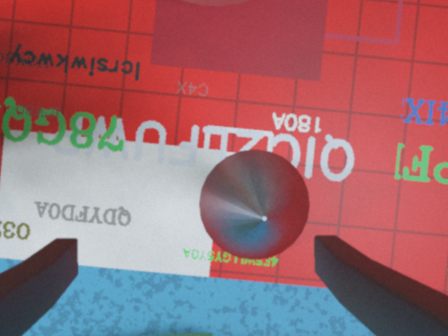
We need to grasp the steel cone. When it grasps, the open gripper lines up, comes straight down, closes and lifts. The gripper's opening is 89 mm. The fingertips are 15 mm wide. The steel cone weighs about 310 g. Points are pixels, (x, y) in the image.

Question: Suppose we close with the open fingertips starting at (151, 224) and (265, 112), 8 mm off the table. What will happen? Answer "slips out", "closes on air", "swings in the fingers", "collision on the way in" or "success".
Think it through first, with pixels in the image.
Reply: Way in: clear.
Between the pads: nothing. They close 2 mm short of it.
Answer: closes on air
